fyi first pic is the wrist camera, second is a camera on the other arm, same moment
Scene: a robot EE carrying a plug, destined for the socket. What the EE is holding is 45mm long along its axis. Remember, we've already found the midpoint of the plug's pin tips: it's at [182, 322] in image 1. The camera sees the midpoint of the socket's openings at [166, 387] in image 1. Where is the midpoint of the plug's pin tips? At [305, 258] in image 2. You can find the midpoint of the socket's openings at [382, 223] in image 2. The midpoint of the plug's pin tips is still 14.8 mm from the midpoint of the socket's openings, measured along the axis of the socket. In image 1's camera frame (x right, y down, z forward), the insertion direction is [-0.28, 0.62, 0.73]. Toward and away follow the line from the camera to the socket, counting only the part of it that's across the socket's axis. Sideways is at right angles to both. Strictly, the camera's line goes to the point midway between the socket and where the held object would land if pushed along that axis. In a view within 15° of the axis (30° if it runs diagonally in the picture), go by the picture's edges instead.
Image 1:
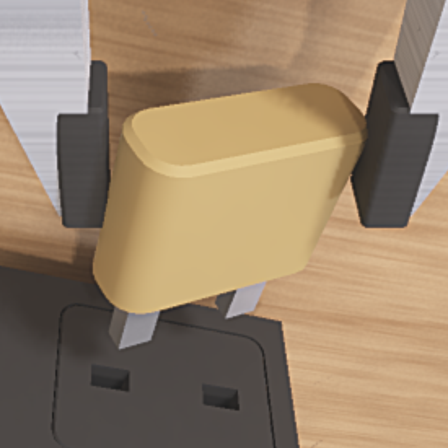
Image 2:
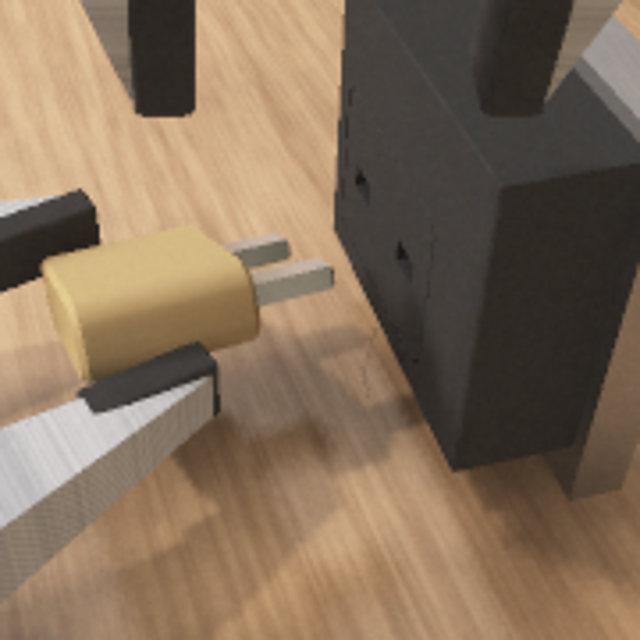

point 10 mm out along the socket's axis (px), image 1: [182, 355]
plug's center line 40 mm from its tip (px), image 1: [244, 147]
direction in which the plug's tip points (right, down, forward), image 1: [-0.19, 0.63, 0.76]
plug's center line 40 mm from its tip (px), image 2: [87, 311]
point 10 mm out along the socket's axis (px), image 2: [329, 232]
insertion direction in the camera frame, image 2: [0.97, -0.18, 0.15]
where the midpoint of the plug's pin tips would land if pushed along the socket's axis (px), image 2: [384, 243]
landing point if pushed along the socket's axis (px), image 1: [158, 371]
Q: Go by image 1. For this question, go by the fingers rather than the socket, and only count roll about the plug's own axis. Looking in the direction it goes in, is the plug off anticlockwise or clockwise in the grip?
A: anticlockwise
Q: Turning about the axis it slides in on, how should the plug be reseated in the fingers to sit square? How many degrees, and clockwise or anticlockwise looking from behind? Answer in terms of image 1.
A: 27 degrees clockwise
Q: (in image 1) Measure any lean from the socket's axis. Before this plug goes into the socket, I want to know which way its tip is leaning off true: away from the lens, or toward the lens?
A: Away from the lens
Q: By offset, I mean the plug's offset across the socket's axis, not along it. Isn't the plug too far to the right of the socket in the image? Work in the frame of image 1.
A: No
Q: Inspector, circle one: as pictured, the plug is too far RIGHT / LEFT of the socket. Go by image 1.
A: Left
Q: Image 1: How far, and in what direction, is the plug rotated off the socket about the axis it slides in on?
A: 27 degrees counterclockwise
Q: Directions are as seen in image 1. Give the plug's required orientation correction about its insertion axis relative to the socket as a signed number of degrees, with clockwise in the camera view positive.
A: 27°
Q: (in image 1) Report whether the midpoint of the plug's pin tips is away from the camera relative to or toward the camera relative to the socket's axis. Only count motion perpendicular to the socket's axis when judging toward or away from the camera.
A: away
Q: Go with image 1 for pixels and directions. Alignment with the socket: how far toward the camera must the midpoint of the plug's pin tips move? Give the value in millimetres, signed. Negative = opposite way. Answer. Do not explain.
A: +2.8
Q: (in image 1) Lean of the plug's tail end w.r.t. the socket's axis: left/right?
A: left
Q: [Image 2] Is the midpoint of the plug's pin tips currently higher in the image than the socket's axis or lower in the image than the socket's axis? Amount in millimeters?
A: lower, 3.7 mm
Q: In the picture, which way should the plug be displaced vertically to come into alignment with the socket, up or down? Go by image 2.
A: Up
